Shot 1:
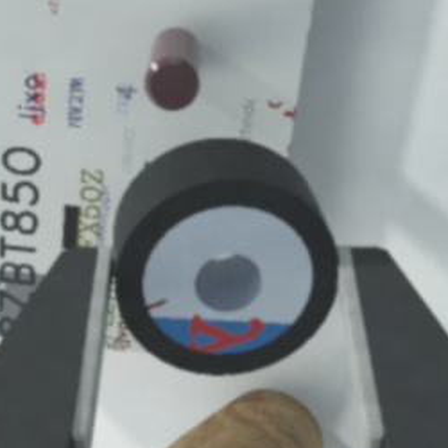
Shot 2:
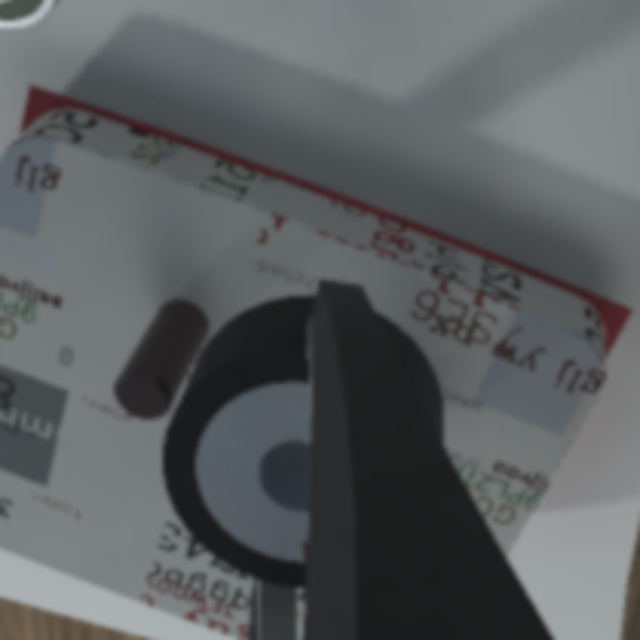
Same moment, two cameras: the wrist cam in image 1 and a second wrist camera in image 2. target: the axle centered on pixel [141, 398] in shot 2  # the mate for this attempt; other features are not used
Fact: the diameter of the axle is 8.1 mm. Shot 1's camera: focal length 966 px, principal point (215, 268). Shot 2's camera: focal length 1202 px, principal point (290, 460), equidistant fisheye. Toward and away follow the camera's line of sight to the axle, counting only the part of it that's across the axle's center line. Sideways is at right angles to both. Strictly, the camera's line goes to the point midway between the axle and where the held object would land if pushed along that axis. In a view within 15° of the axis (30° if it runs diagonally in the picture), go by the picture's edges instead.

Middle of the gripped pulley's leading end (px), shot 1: (216, 232)
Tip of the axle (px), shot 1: (171, 85)
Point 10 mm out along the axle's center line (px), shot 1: (168, 106)
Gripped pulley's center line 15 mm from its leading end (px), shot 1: (228, 281)
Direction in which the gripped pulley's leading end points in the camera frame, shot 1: [-0.11, -0.49, 0.86]
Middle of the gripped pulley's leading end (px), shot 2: (315, 410)
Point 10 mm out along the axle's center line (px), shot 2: (117, 442)
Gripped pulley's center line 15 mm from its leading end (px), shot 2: (300, 473)
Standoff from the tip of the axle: 0.19 cm
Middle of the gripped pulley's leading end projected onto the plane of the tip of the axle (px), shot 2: (318, 402)
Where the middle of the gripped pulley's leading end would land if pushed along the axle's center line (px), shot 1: (216, 227)
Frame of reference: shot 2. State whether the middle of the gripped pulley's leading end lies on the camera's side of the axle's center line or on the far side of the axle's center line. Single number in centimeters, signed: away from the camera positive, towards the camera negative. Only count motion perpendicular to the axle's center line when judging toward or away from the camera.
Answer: -1.08
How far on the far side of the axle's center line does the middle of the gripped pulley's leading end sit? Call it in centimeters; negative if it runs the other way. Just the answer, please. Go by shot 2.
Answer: -1.08
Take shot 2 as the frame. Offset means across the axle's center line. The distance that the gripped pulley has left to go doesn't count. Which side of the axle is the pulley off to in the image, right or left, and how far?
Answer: Right, 20.8 mm
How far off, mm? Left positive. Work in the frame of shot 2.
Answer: -20.8 mm
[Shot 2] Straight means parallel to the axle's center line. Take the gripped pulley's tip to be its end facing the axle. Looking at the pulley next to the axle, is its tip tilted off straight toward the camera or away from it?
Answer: Its tip is tilted off away from the camera.
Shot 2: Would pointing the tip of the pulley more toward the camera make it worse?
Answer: No
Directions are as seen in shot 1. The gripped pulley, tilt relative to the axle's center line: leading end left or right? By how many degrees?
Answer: Left, 6°
